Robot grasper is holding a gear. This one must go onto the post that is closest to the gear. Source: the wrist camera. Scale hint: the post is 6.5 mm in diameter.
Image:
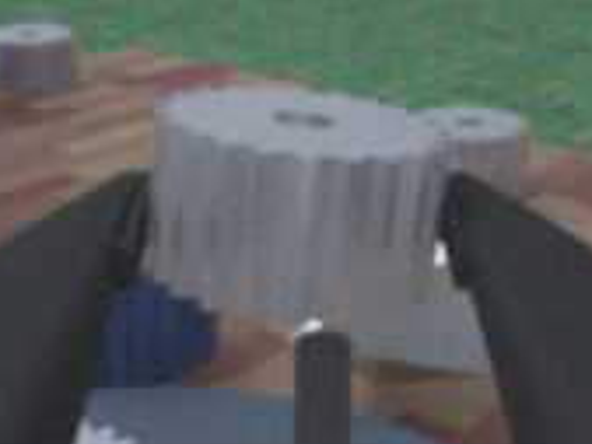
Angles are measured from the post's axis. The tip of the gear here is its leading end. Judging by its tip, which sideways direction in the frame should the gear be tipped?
Right
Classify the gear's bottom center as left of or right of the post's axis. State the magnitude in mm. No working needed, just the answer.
3.9 mm left
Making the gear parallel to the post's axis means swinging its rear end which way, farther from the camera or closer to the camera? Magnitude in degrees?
3.7° closer
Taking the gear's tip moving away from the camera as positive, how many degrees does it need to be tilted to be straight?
3.7°
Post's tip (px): (323, 342)
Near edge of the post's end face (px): (323, 356)
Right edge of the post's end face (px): (352, 342)
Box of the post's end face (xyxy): [294, 329, 352, 356]
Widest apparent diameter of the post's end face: 58 px
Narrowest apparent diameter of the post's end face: 27 px
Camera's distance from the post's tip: 14.0 cm
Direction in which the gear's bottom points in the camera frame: [-0.10, 0.96, 0.26]
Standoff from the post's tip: 9.3 mm
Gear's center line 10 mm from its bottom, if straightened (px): (288, 183)
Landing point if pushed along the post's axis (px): (288, 346)
